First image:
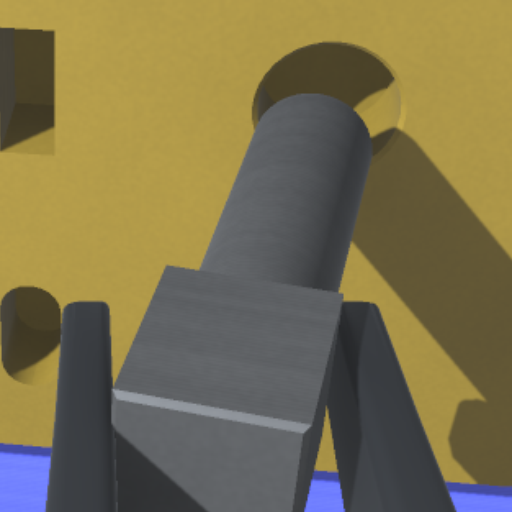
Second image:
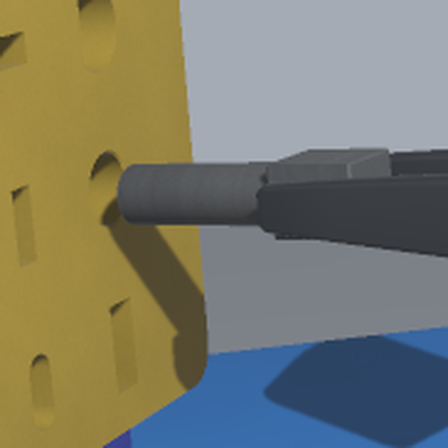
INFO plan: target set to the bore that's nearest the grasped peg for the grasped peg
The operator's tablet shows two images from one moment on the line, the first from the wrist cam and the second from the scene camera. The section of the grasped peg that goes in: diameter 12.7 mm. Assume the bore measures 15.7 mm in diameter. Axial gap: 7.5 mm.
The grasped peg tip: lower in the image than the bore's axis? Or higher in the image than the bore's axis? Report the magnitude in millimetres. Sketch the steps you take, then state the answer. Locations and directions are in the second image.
Tip at (136, 194), bore at (109, 189)
Gap along the axis ≈ 7.5 mm
Pushed straight in, it lands at (105, 193)
Its miss has a component of 3.9 px down in the image
Scale that way ≈ 4.73 px/mm
Offset = 3.9 / 4.73 = 0.8 mm
Answer: lower, 0.8 mm
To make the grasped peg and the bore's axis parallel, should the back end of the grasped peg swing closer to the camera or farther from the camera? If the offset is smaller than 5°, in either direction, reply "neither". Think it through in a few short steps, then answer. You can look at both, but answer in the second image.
If it were straight, the grasped peg would be seen about 61° from end-on
It's seen about 51° from end-on
Its back end leans 61 - 51 = 10° closer to the camera, so its tip points farther from the camera
Answer: farther
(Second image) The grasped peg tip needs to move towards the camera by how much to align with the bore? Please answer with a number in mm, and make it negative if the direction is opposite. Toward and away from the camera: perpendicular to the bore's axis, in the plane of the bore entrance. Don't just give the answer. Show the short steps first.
The second image: tip at (136, 194), bore at (109, 189)
The first image: tip at (311, 149), bore at (328, 112)
Let g be the gap along the axis, d the offset away from the second image's camera, and s the offset downward in the second image
s ≈ 0.8 mm
In the second image it looks 5.6 mm out along the axis: 0.86 g + 0.5 d = 5.6
In the first image it looks -1.9 mm across the axis (right is positive): 0.93 d - 0.36 s = -1.9
Solving: g = 7.5 mm, d = -1.7 mm
Answer: -1.7
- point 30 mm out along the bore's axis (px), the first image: (332, 268)
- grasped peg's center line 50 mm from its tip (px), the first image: (221, 429)
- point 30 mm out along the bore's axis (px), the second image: (237, 192)
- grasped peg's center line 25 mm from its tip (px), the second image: (233, 194)
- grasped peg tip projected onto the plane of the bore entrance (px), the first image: (311, 114)
